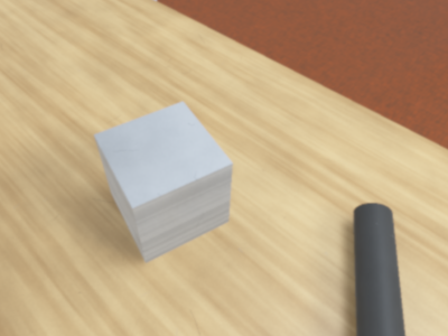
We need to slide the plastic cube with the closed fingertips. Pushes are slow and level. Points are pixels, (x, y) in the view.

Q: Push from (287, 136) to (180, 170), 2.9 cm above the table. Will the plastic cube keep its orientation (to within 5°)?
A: Yes.
